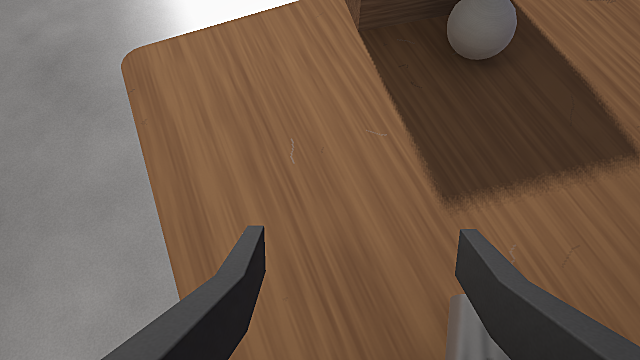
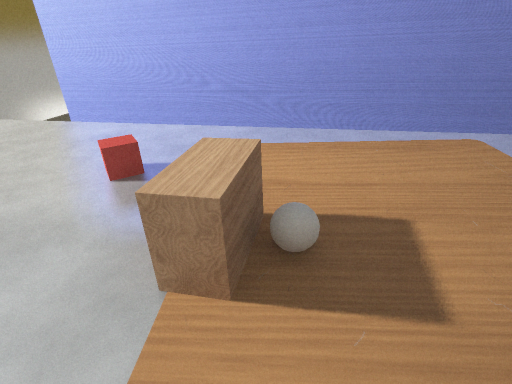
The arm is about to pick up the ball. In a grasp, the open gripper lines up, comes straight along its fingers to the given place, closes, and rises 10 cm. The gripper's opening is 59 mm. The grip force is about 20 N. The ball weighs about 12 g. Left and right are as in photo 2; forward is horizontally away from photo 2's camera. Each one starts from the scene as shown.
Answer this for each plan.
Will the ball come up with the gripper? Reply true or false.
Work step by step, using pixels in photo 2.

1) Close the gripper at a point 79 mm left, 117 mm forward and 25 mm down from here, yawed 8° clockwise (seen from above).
Open fingertips: (276, 251) and (320, 208)
Their height above the table: 18 mm
Way in: clear.
The fingers overlap it by 12 mm from their tips.
Width at the pads: 31 mm
Once gripped, the pads press on it about 15° from head-on.
Weight: about 12 g
Center of mass: (294, 226)
The pads can hold that.
Answer: true

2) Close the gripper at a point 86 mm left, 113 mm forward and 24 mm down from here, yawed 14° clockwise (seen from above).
Open fingertips: (261, 252) and (316, 211)
Their height above the table: 19 mm
Way in: clear.
The fingers overlap it by 12 mm from their tips.
Width at the pads: 31 mm
Once gripped, the pads press on it about 15° from head-on.
Weight: about 12 g
Center of mass: (294, 226)
The pads can hold that.
Answer: true
